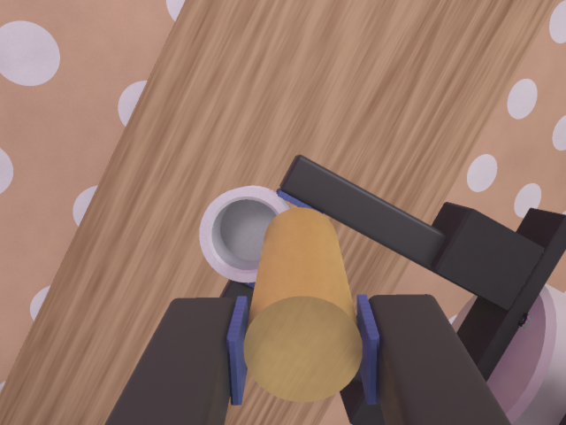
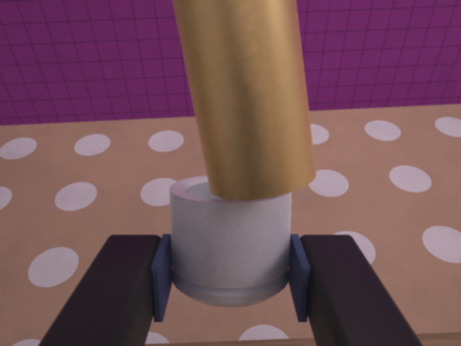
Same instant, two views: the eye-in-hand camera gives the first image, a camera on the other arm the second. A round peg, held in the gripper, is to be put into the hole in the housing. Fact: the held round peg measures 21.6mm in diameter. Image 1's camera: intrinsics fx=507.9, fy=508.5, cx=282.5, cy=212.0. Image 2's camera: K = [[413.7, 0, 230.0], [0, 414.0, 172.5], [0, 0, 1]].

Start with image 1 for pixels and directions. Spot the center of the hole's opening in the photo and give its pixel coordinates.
(246, 235)
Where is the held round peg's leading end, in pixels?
(300, 242)
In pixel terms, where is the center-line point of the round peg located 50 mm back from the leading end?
(302, 325)
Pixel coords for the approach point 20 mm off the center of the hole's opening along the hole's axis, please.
(239, 244)
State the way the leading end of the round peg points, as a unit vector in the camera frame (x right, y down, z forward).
[0.03, -0.27, 0.96]
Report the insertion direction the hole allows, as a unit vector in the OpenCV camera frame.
[0.03, -0.08, 1.00]
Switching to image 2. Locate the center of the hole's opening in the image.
(230, 186)
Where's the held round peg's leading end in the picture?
(262, 179)
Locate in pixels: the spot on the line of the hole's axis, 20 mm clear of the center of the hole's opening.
(230, 102)
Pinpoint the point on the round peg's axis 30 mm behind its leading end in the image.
(237, 24)
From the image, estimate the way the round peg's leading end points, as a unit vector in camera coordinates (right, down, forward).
[0.17, 0.94, 0.29]
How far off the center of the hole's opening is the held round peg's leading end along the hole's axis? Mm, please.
5.1 mm
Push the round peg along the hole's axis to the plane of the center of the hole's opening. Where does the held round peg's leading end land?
(261, 203)
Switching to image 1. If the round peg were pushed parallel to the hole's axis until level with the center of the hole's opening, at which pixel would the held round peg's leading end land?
(300, 240)
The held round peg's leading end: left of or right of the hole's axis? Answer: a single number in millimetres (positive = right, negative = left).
16.4
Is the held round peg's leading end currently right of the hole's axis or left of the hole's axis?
right
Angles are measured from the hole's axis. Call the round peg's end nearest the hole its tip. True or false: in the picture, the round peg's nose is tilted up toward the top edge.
True
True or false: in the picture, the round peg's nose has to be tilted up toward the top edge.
False
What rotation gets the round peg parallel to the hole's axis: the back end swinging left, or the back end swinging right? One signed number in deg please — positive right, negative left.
0
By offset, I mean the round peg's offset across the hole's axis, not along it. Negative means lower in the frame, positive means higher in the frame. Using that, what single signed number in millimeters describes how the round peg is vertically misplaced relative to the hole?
-1.5 mm
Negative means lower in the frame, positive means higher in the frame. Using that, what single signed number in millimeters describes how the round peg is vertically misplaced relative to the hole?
-1.5 mm
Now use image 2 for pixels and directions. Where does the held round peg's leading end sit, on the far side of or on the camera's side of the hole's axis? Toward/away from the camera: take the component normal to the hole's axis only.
camera's side
